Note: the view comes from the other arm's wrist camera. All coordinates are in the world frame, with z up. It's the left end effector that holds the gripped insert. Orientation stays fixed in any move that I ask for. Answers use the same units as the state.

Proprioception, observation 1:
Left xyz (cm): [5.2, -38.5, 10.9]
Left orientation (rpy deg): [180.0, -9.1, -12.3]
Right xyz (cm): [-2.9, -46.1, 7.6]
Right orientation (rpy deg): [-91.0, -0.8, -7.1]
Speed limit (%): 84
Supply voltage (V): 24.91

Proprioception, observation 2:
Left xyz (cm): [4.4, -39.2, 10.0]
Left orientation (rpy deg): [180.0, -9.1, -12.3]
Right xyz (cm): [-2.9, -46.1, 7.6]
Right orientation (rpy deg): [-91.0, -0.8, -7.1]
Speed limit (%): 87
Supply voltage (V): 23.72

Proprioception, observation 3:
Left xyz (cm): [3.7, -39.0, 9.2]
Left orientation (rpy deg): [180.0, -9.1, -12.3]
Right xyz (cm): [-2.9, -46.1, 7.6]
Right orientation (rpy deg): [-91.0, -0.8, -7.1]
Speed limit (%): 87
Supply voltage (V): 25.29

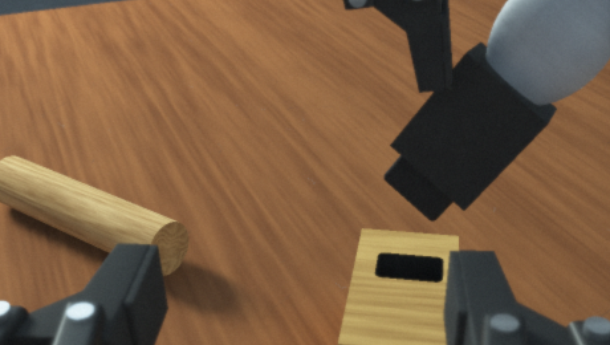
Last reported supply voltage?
25.29 V

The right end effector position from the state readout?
[-2.9, -46.1, 7.6]

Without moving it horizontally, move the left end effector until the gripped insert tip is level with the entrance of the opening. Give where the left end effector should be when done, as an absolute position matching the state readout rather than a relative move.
[3.7, -39.0, 5.7]

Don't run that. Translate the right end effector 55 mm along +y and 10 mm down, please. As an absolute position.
[-2.9, -40.6, 6.6]
